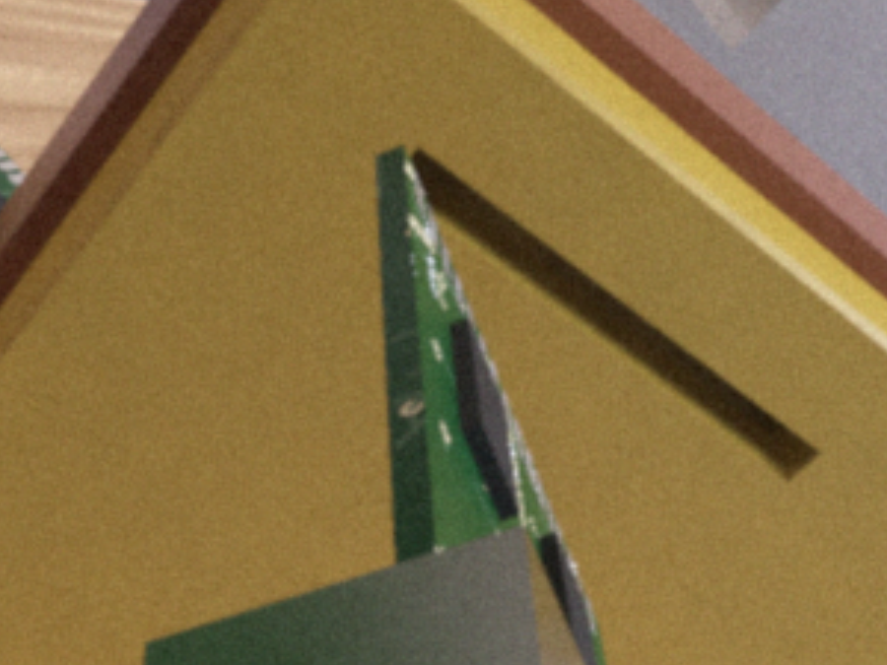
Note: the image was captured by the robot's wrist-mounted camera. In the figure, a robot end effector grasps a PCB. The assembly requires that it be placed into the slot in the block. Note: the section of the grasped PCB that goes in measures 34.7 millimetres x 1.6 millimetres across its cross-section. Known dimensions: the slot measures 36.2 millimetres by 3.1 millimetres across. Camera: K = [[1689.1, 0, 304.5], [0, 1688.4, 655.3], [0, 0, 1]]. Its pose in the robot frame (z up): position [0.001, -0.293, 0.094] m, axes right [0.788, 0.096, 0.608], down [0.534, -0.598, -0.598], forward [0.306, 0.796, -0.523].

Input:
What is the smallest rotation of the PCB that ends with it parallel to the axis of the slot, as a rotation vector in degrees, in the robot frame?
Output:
[0, 0, 0]
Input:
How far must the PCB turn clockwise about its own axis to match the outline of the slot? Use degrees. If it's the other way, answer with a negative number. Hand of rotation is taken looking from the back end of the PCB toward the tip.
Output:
-29.5
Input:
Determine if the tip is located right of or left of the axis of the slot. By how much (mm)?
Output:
Left, 8.0 mm
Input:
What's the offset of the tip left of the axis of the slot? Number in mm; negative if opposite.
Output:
+8.0
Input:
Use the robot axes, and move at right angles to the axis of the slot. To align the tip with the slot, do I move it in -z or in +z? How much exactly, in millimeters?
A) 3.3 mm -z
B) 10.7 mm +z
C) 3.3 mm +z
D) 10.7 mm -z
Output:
C
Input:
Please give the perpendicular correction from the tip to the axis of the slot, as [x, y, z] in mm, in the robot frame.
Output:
[8.8, 1.0, 3.3]
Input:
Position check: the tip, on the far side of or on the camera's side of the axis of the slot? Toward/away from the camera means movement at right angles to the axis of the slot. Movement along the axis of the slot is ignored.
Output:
Camera's side
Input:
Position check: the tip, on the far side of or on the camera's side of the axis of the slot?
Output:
Camera's side
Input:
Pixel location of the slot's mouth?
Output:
(616, 326)
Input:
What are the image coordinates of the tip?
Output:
(498, 413)
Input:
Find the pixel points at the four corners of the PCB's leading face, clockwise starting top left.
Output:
(374, 154), (403, 142), (598, 623), (574, 630)
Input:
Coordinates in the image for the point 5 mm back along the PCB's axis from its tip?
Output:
(505, 462)
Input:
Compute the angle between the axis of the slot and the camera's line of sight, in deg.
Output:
31.1 deg
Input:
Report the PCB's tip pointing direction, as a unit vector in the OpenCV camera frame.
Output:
[0.01, -0.65, 0.76]
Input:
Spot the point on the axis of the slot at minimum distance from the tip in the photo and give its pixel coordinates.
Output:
(649, 453)
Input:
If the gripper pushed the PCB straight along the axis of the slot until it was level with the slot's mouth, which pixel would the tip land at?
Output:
(480, 288)
